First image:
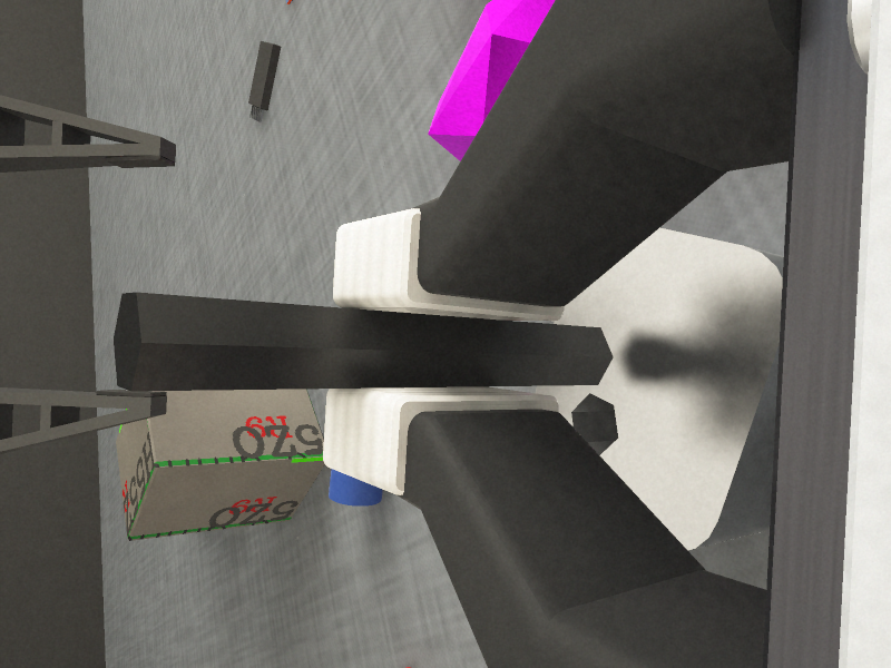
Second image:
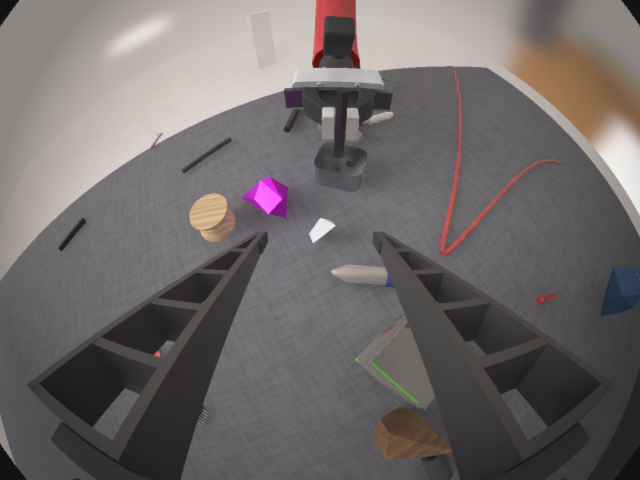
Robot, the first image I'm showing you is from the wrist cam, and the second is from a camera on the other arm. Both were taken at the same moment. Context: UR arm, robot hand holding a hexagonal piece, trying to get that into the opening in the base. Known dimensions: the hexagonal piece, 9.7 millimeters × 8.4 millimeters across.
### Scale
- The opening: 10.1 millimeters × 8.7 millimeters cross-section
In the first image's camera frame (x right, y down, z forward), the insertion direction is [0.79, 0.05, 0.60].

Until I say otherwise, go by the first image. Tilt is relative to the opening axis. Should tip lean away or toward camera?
toward
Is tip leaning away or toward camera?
away
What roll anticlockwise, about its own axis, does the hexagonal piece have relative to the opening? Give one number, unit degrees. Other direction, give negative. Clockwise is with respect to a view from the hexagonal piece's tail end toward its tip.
16
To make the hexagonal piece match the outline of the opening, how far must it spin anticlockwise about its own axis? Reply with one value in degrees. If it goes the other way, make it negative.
-16
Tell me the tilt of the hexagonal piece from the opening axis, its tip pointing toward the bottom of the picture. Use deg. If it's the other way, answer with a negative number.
-1
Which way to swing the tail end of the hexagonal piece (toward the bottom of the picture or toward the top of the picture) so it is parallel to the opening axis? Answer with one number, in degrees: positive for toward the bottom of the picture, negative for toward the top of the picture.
-1
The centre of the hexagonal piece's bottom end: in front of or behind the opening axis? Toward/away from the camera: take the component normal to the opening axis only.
in front
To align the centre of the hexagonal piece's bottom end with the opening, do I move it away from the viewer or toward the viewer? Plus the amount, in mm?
4.5 mm away
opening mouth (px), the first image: (594, 424)
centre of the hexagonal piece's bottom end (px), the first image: (586, 355)
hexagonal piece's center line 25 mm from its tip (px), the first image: (457, 351)
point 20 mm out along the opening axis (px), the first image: (500, 428)
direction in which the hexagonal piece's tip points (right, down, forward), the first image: [0.77, 0.04, 0.63]
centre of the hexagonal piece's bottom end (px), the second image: (338, 155)
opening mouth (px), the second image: (350, 163)
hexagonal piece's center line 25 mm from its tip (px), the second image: (339, 131)
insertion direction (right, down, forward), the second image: [0.02, 0.47, 0.88]
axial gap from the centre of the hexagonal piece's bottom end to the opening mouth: 6.9 mm
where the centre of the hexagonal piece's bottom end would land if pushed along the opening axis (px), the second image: (338, 160)
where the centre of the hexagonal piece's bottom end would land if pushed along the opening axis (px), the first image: (615, 357)
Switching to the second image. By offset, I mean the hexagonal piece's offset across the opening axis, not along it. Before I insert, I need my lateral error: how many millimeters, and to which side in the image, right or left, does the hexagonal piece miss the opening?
11.2 mm, left
